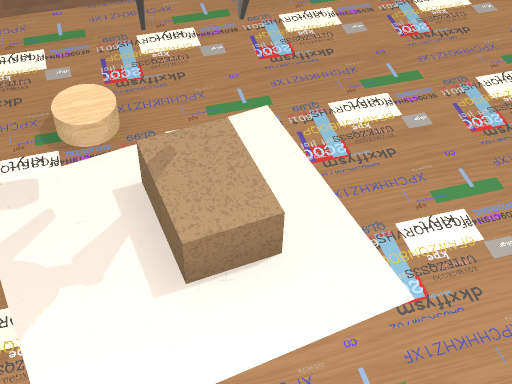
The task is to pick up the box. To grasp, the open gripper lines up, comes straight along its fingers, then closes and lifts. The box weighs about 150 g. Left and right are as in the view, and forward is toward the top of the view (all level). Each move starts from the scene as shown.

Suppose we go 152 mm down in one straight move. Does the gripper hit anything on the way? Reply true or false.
true

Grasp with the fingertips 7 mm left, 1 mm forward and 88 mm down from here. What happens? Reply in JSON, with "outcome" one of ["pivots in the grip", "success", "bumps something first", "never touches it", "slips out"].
{"outcome": "never touches it"}

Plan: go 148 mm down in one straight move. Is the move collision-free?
No.
